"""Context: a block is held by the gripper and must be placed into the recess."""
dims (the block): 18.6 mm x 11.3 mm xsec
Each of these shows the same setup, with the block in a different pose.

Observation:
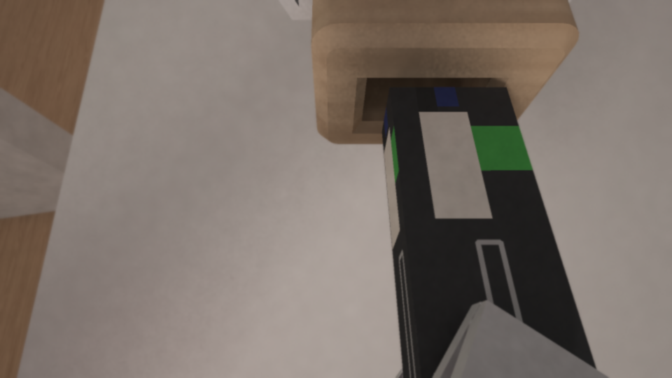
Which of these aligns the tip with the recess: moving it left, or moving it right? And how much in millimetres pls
3 mm left
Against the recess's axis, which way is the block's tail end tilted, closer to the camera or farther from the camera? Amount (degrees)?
6 degrees closer

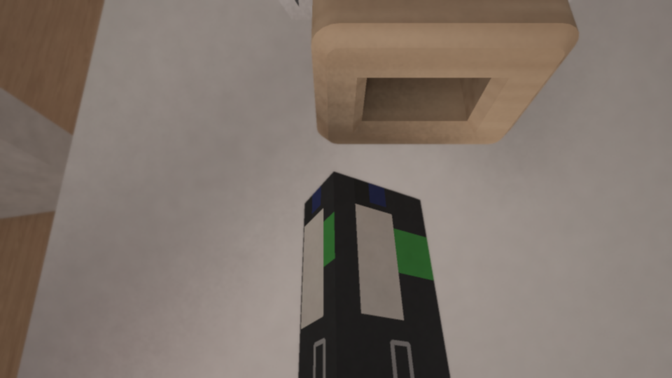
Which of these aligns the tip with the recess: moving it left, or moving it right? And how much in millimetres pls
12 mm right
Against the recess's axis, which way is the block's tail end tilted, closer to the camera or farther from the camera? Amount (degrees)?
11 degrees closer

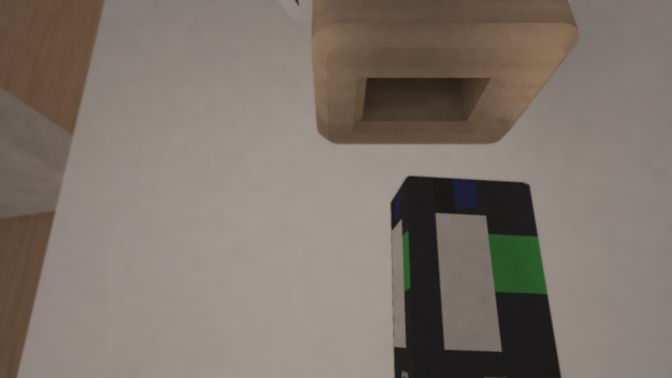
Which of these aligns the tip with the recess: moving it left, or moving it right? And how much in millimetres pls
4 mm left
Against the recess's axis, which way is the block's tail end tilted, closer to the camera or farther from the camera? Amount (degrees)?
2 degrees farther
